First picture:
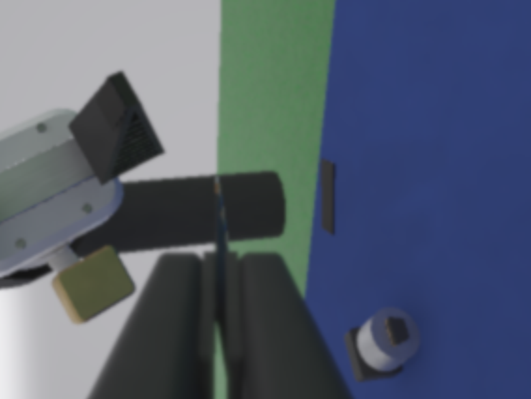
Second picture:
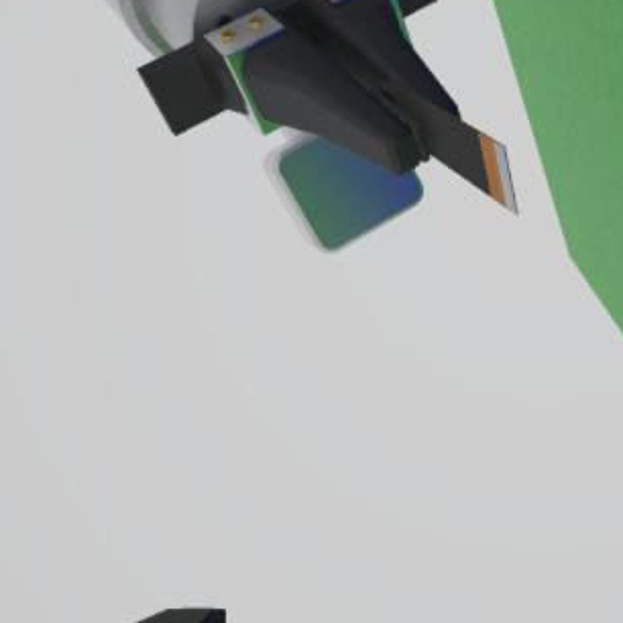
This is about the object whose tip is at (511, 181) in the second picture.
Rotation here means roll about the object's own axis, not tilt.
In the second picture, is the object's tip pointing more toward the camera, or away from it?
toward
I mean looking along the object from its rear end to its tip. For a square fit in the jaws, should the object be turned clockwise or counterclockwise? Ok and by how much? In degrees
clockwise, 8 deg
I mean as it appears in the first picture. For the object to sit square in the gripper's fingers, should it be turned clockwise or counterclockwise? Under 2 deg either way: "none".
clockwise
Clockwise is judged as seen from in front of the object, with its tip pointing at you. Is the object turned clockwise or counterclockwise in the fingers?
clockwise
